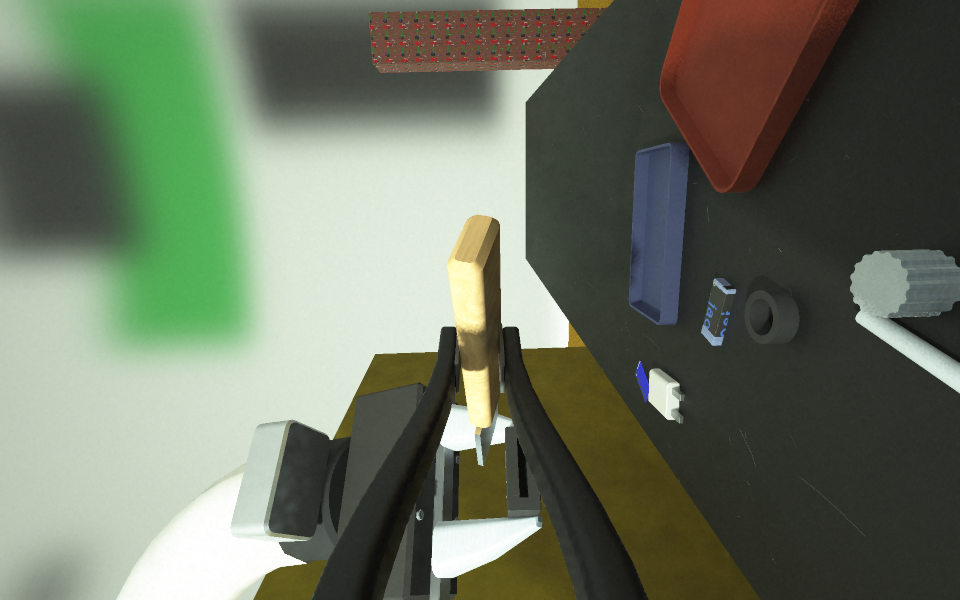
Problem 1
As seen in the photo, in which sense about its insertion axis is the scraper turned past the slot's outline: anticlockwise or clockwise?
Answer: clockwise

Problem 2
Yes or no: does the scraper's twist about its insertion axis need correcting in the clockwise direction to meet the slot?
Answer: No

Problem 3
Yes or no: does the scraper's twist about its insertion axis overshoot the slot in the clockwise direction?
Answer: Yes

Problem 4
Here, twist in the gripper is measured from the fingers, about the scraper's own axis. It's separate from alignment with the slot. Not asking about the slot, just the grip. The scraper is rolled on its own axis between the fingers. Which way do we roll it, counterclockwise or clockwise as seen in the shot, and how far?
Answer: Counterclockwise, 16.1°

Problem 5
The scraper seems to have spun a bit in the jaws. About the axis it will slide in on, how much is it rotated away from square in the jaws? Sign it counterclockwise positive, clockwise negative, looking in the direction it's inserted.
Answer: -16.1°

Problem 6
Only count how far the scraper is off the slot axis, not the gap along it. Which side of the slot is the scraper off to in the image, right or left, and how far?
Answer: Left, 15.4 mm

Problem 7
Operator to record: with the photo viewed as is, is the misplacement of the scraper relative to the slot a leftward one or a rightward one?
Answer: Leftward

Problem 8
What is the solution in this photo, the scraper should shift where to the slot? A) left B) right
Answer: B

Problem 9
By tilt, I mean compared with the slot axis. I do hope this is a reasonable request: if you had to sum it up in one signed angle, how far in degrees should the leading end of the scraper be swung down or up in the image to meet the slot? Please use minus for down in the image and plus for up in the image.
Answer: +8.0°

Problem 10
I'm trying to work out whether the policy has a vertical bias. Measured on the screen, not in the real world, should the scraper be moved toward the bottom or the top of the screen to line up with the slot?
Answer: Bottom

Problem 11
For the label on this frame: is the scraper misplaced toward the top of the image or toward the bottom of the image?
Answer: Top
